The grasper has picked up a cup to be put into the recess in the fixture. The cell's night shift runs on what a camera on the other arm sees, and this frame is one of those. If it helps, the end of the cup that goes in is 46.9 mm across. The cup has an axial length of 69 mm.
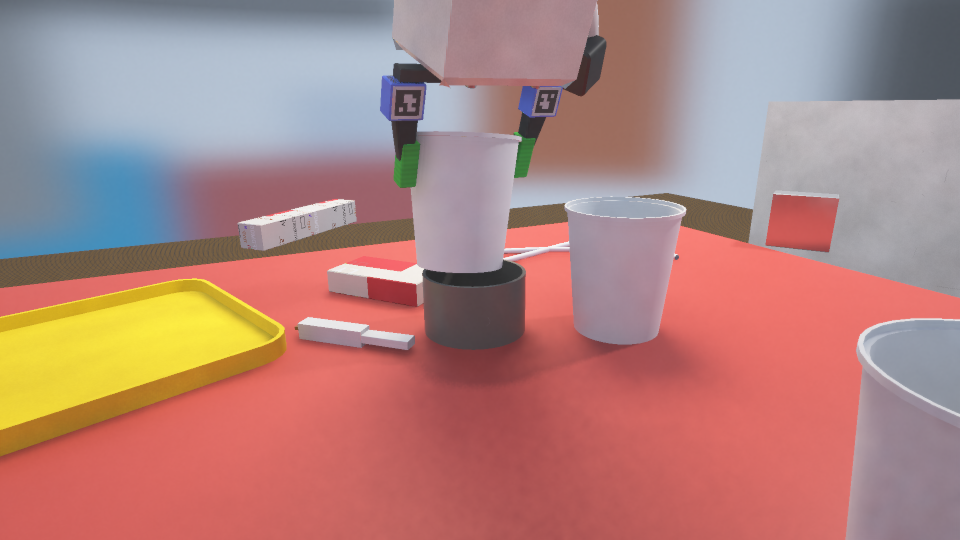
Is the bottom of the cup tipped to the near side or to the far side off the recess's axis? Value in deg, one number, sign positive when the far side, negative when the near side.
-7
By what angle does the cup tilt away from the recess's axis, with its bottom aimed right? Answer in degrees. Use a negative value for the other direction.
-3
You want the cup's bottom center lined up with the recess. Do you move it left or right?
right
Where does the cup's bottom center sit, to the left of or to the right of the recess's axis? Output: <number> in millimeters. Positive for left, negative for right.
7.8
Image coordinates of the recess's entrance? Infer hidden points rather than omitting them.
x=474, y=270
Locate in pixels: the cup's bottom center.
x=459, y=264
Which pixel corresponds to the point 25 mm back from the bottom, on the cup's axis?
x=460, y=219
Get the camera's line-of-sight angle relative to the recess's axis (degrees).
73
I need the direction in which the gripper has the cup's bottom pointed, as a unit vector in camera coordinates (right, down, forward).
[-0.03, 0.98, 0.19]
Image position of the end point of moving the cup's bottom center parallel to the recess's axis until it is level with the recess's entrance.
x=459, y=270
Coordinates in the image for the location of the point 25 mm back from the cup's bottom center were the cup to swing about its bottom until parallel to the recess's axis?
x=458, y=220
